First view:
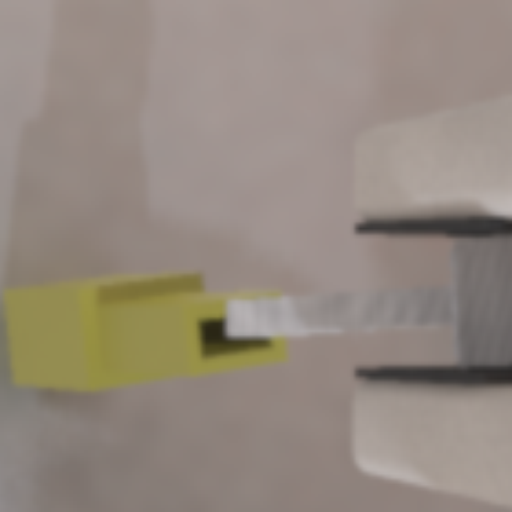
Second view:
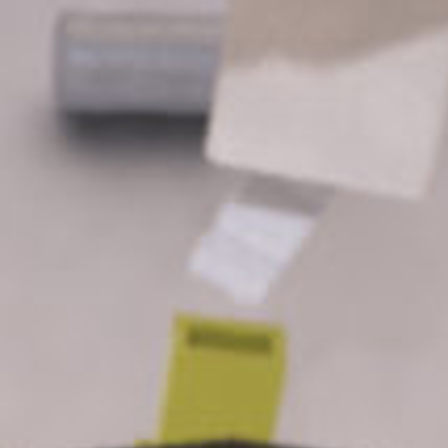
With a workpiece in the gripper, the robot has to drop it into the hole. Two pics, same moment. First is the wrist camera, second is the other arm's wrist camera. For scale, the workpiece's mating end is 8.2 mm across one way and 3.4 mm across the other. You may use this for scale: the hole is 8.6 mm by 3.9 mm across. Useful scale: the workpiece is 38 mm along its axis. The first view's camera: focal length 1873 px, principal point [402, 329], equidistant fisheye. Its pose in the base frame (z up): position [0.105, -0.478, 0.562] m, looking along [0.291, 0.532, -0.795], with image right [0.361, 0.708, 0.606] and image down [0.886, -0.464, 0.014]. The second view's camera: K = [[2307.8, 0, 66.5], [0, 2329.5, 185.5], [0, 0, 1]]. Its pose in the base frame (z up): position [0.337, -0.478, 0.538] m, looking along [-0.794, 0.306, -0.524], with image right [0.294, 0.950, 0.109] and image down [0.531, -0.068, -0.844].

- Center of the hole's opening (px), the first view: [236, 333]
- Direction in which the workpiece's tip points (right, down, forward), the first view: [-0.86, 0.05, 0.51]
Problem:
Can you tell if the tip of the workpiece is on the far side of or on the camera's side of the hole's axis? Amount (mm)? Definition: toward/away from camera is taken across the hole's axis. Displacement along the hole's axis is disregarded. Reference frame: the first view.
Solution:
Camera's side, 2.1 mm
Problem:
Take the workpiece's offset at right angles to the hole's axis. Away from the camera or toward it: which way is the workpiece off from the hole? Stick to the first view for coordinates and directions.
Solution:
toward
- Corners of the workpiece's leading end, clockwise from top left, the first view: [225, 301], [272, 301], [274, 335], [226, 335]
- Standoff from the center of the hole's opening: 5.7 mm
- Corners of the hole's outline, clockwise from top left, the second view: [189, 323], [269, 333], [270, 354], [189, 345]
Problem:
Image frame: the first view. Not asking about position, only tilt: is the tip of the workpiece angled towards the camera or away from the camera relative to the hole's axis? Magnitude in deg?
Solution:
Towards, 21.8°
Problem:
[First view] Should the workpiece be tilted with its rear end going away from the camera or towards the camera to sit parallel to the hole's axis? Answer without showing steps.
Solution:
Towards
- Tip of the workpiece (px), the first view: [250, 318]
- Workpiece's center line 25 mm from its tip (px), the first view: [468, 305]
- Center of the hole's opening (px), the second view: [229, 339]
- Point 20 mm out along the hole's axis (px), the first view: [349, 336]
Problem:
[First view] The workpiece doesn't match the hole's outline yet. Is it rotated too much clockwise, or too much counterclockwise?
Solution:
It's rotated too much clockwise.
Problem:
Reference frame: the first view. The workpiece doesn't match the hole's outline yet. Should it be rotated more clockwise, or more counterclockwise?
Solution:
It should be rotated more counterclockwise.
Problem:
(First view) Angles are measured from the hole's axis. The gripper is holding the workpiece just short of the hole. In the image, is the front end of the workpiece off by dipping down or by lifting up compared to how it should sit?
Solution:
down
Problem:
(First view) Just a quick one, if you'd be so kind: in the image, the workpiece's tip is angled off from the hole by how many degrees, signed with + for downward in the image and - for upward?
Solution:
+3.8°
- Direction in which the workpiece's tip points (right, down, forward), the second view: [-0.47, 0.74, 0.47]
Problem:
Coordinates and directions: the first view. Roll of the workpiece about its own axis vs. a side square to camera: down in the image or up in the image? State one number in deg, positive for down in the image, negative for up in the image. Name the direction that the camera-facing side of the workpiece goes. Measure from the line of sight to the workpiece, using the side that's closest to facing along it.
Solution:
-2.3
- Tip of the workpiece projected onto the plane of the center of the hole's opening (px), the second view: [213, 327]
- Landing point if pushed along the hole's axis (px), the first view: [220, 318]
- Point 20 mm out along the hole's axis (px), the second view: [258, 178]
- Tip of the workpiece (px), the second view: [220, 282]
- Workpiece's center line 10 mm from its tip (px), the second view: [269, 212]
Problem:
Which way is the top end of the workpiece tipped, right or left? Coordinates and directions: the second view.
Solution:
It's tipped right.
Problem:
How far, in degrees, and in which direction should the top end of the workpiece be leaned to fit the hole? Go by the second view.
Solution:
21.9° to the left
